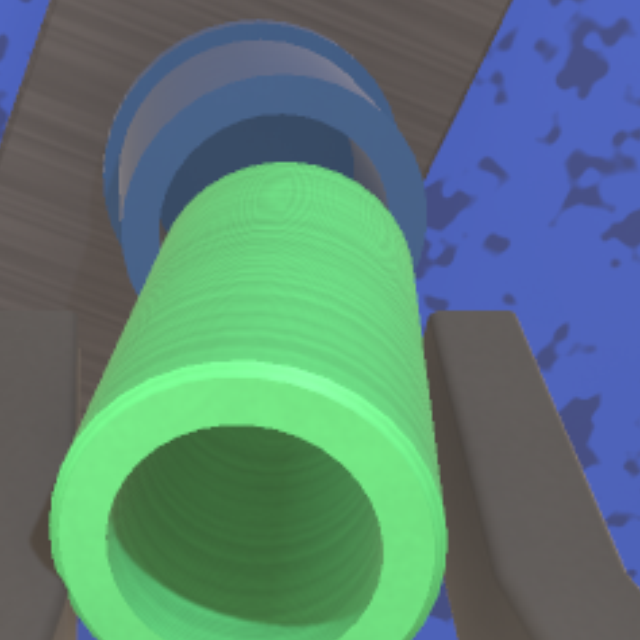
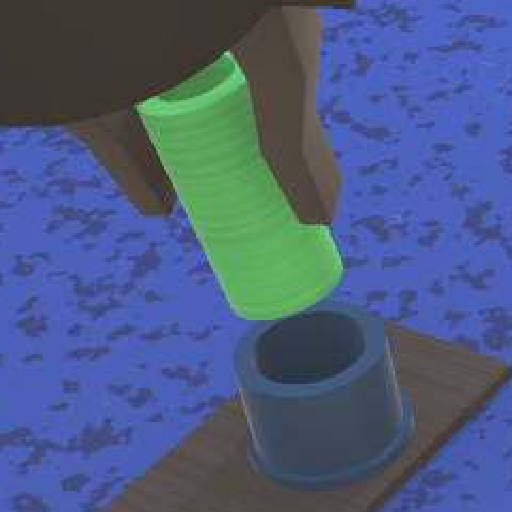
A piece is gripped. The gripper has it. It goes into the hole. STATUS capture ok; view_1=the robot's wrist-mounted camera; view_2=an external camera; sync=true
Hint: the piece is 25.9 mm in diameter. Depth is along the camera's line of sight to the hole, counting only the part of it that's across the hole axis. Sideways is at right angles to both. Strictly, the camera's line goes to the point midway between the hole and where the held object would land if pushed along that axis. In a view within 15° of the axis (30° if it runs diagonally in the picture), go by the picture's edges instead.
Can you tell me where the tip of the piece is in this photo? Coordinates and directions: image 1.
(283, 289)
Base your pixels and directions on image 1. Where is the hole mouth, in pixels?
(273, 229)
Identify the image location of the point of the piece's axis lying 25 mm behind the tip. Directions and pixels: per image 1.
(268, 383)
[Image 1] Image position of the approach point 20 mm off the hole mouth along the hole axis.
(297, 287)
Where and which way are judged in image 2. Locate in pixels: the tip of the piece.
(286, 284)
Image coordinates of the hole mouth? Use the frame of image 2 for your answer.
(309, 347)
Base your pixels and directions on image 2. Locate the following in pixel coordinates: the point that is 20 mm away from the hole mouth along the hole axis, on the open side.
(291, 277)
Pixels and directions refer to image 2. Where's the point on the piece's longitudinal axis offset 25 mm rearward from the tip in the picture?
(244, 191)
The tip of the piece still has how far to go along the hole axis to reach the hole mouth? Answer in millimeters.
18.5 mm
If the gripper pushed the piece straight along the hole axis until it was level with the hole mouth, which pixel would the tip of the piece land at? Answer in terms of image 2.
(303, 348)
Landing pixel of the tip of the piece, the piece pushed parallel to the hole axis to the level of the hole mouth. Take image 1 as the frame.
(262, 235)
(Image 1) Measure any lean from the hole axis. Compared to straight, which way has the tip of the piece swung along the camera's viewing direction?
Away from the camera
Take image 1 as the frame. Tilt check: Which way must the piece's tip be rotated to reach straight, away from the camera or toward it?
The tip must be rotated 4° toward the camera.
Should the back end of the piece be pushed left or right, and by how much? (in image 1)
Right, 9°
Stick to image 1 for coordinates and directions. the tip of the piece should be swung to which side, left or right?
left
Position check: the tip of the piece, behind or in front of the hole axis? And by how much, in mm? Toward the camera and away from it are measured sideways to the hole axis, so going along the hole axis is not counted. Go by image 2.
0.0 mm
